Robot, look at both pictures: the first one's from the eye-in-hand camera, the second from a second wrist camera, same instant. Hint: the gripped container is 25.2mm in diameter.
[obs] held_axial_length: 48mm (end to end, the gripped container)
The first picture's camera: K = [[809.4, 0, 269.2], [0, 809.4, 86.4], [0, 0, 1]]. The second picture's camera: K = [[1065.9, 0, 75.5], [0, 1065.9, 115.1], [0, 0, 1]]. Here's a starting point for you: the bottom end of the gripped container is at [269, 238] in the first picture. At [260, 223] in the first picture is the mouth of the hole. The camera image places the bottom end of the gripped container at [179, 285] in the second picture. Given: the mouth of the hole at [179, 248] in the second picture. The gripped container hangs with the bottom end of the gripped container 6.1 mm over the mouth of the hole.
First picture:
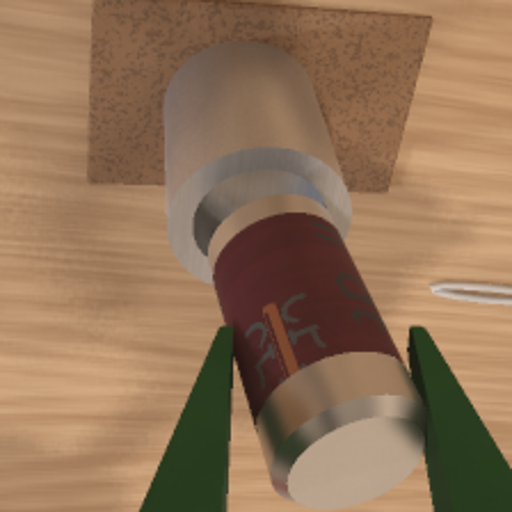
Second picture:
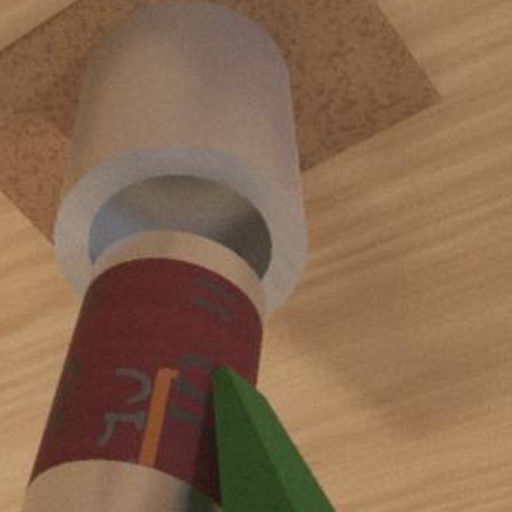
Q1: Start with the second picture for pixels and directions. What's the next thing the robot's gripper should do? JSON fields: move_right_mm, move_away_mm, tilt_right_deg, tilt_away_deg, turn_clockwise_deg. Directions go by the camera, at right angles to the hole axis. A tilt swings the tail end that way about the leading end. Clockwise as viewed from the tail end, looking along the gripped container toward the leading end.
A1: {"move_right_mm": -0.2, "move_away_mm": -1.7, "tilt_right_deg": 7, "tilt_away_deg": -4, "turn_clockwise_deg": 0}

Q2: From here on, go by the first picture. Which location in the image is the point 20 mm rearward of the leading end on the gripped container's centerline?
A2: [299, 316]

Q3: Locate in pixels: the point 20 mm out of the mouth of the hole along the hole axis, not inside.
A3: [273, 296]

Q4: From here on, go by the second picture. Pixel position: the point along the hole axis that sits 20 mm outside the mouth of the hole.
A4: [174, 347]

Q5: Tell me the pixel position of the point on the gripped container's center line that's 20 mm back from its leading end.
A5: [155, 397]

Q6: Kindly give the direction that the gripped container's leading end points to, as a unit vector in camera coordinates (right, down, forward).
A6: [0.23, -0.60, 0.77]

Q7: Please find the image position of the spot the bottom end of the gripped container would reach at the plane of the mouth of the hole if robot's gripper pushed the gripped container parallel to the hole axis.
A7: [180, 257]

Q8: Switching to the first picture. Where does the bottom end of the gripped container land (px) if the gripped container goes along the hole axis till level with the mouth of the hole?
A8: [265, 218]

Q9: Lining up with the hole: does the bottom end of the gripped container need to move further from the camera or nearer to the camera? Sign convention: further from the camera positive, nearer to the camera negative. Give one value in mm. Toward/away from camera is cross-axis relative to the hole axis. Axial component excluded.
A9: 1.2
